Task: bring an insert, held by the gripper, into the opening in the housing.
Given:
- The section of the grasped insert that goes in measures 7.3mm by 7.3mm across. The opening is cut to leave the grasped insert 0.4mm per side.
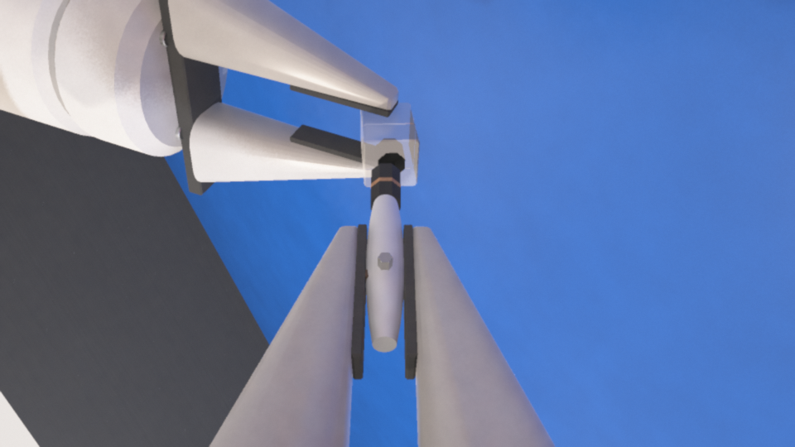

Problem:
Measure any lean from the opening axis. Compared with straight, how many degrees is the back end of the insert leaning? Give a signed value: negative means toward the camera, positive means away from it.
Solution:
+7°
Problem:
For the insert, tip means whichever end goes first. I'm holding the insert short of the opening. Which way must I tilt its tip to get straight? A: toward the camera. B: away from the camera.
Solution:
B
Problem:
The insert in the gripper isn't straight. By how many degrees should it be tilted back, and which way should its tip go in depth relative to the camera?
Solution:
7°, tip away from the camera
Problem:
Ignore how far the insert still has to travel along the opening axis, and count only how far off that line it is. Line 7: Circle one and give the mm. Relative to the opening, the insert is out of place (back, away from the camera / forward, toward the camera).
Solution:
Forward, toward the camera, 10.7 mm
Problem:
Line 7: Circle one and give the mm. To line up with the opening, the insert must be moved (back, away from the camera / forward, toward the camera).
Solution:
Back, away from the camera, 10.7 mm
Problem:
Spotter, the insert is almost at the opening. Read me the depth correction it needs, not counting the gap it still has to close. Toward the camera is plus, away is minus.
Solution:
-10.7 mm
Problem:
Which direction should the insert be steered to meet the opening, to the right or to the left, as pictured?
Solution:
It should be steered to the right.
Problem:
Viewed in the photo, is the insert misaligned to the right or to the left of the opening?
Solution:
Left
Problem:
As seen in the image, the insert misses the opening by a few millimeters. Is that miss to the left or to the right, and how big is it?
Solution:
To the left, 1.9 mm
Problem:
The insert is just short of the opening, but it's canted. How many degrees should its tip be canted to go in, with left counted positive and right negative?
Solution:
+6°
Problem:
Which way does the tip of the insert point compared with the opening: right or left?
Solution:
Right
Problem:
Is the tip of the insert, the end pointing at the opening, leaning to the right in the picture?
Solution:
Yes
